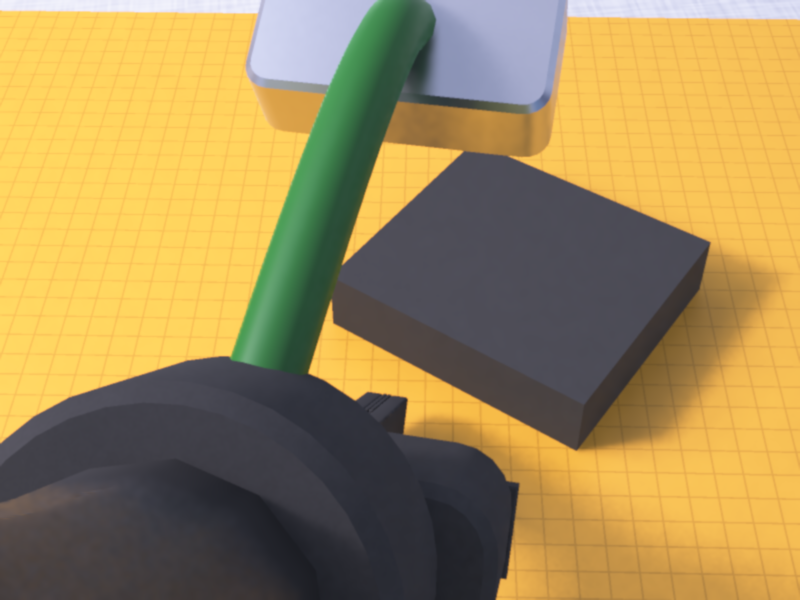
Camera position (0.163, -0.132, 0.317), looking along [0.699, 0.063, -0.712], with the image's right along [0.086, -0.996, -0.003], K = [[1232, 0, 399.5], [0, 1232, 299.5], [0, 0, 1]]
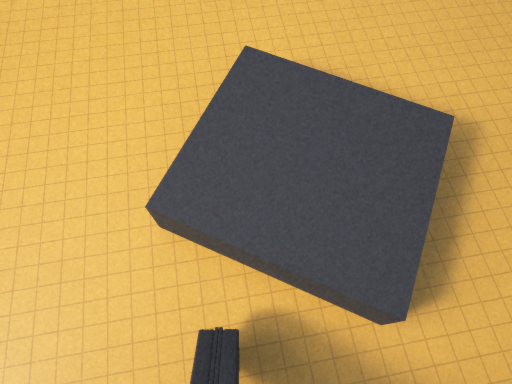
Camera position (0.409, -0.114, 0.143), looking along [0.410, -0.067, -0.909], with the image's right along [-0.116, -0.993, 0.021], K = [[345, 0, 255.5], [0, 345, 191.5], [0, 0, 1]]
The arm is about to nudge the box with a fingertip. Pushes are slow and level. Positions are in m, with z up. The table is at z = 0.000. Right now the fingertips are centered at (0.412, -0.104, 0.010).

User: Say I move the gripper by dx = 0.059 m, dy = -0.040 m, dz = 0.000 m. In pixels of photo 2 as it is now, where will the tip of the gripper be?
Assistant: (301, 183)

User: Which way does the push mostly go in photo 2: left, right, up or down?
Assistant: up

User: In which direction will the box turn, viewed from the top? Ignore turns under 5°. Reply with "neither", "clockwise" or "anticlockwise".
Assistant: neither
